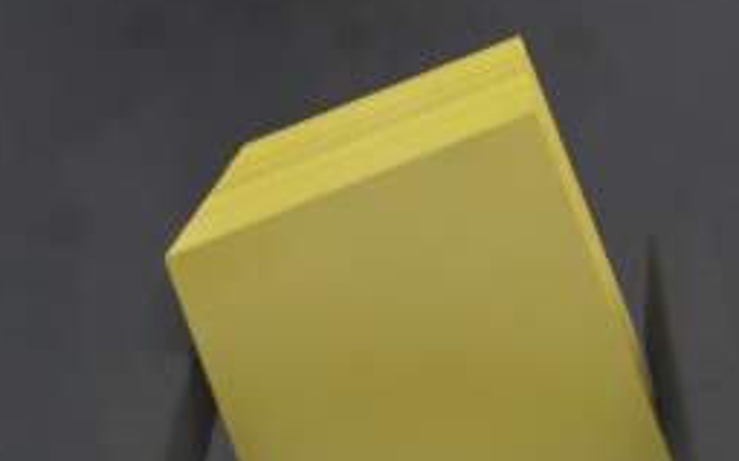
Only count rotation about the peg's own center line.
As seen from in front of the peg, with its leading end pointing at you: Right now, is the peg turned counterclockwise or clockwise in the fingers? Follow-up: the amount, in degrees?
21° clockwise
